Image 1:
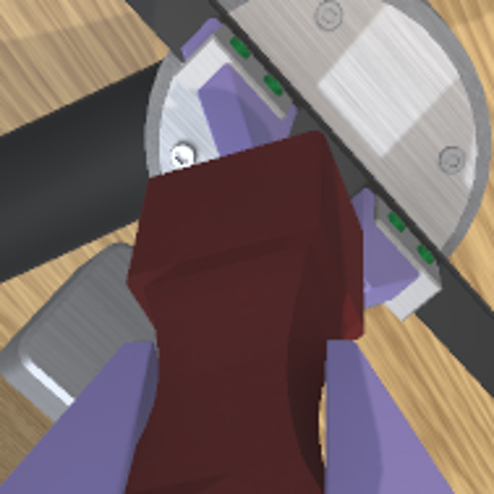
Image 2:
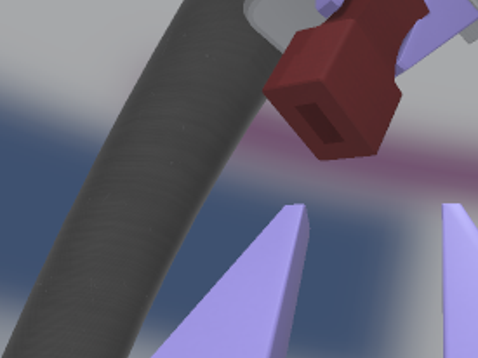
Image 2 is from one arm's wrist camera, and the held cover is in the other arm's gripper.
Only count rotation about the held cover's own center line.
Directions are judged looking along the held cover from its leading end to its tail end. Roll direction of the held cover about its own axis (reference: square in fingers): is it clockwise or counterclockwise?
Clockwise
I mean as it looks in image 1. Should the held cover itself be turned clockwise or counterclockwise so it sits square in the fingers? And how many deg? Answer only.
Clockwise, 18°
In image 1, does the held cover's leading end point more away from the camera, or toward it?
Away
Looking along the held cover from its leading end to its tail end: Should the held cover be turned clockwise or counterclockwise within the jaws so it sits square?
Counterclockwise
